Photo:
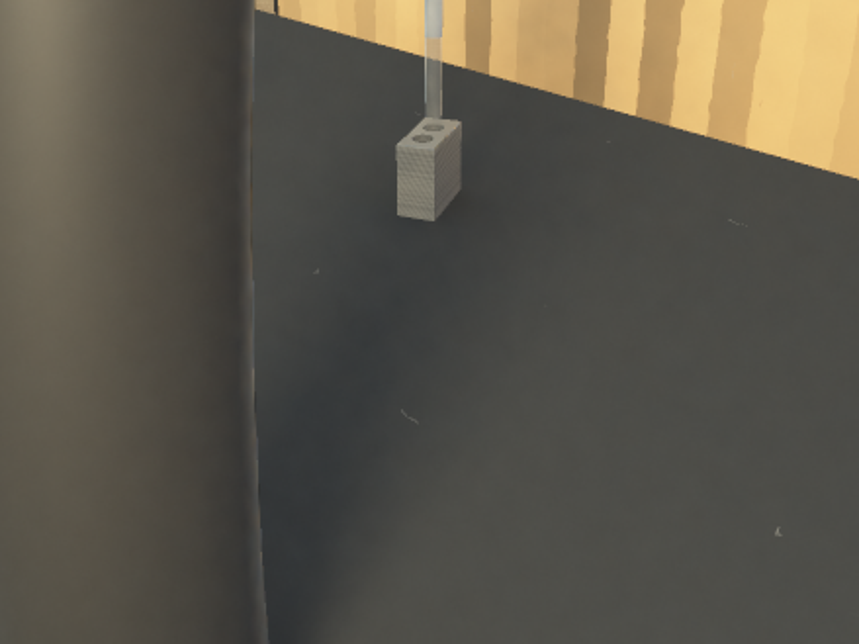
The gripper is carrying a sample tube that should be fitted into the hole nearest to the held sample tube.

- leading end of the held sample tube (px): [433, 115]
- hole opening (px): [433, 127]
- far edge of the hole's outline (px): [433, 123]
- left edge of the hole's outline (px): [422, 127]
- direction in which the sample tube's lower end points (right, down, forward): [0.05, 0.90, 0.43]
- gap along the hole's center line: 7.9 mm
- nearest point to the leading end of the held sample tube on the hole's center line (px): [433, 115]
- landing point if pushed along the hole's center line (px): [433, 127]
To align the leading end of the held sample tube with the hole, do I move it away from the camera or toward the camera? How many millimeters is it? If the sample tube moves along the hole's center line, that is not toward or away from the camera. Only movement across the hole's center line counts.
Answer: Can't tell exactly from this view: somewhere between 7.0 mm toward and 7.0 mm away. A closer look or another angle would help.
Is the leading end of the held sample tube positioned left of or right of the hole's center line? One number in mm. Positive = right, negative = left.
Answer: -0.1
